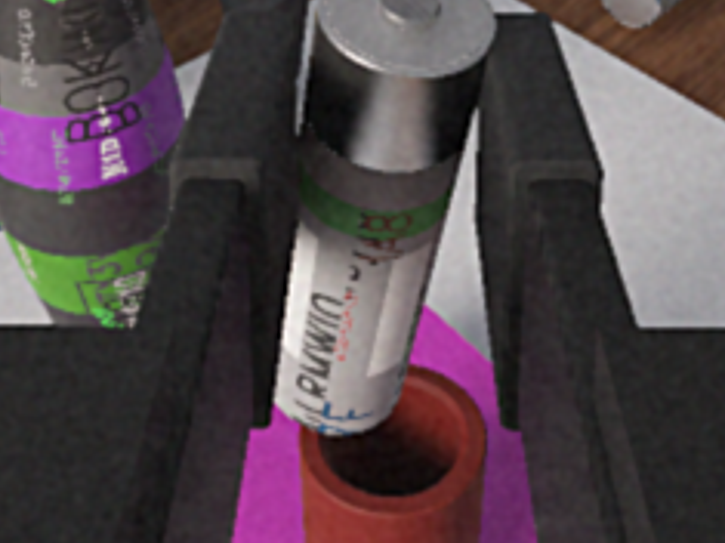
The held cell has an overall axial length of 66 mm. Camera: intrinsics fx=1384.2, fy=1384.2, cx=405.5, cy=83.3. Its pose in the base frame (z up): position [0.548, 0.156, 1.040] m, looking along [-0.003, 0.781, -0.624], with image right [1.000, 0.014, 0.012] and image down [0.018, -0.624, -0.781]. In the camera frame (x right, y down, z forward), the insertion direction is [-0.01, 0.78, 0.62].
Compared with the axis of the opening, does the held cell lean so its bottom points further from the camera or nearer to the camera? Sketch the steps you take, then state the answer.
If it were straight, the held cell would be seen about 40° from end-on
It's seen about 34° from end-on
Its top leans 40 - 34 = 6° nearer to the camera, so its bottom points further from the camera
Final answer: further
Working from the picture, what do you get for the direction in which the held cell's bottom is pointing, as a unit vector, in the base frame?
[-0.14, 0.10, -0.99]
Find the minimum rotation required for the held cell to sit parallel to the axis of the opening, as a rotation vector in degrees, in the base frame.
[-5, -8, 0]
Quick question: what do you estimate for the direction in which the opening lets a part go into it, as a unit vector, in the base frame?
[0.00, 0.00, -1.00]
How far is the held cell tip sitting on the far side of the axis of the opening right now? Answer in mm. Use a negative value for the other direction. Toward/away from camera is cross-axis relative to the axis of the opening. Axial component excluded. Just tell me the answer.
0.4
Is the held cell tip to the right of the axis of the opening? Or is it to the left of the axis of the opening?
left
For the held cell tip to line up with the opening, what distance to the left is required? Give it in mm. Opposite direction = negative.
-7.8
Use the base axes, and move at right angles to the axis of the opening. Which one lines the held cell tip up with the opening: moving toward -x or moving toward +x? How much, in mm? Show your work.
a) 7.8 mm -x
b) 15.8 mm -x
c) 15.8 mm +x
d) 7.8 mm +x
Move to the right ≈ 7.8 mm, along [1.00, 0.05, 0.00]
Move further from the camera ≈ -0.4 mm, along [-0.05, 1.00, 0.00]
x: 7.8 × 1.0 + -0.4 × -0.05 = 7.8 mm
Final answer: d
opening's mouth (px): (393, 434)
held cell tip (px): (334, 374)
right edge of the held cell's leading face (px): (402, 378)
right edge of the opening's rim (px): (461, 432)
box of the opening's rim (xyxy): [324, 379, 461, 492]
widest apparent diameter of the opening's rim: 137 px
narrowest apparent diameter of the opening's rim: 112 px
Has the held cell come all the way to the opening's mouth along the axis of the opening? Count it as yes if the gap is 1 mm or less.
no
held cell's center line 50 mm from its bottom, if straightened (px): (325, 80)
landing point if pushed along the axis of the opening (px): (336, 432)
